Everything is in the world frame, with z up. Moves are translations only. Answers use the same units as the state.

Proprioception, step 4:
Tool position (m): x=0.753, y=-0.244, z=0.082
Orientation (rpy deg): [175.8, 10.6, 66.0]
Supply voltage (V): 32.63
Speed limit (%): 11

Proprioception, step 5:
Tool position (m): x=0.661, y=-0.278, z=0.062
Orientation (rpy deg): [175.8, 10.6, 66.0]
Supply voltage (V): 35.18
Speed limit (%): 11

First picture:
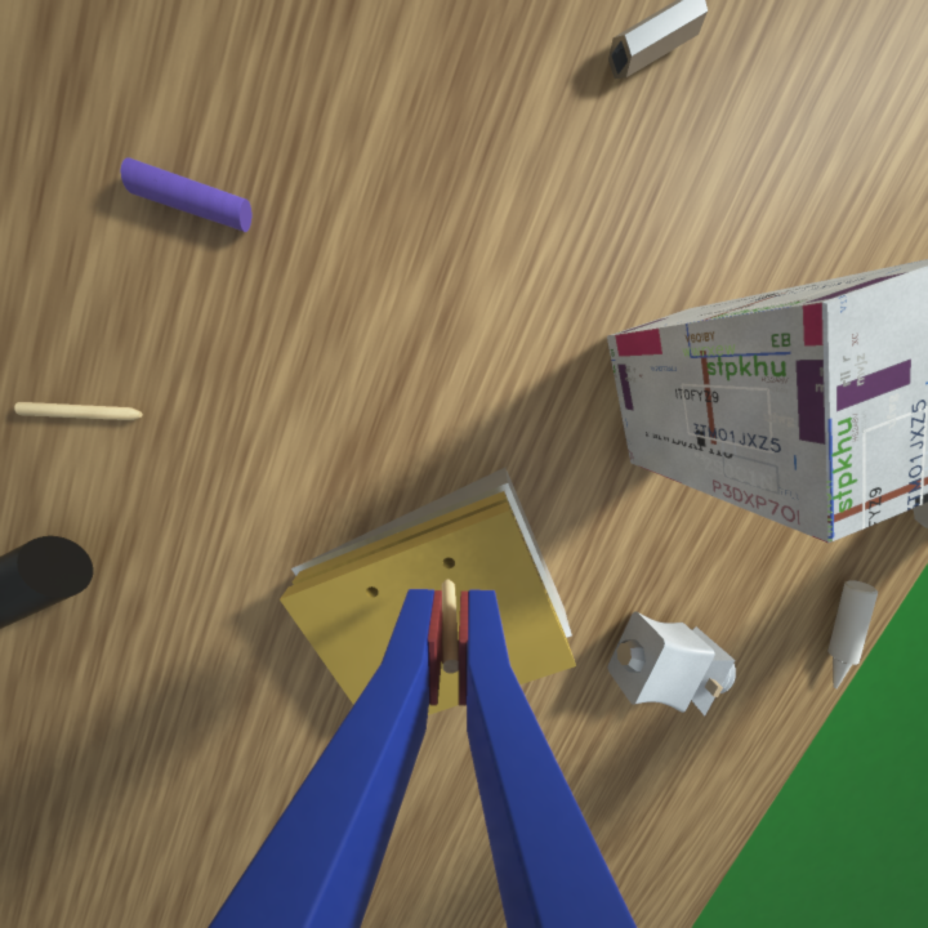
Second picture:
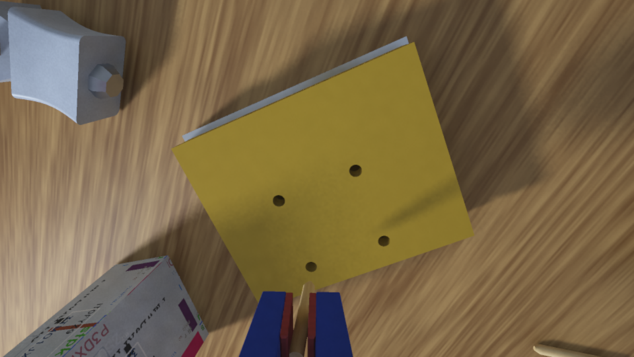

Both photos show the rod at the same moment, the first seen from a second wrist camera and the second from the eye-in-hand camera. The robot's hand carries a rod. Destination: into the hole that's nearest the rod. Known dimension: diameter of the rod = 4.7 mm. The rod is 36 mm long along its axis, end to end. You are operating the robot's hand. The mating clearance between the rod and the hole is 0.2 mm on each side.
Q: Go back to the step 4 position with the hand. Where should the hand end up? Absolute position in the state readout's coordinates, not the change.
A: x=0.753, y=-0.244, z=0.082

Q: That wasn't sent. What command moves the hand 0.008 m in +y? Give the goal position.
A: x=0.661, y=-0.270, z=0.062

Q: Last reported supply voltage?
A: 35.18 V
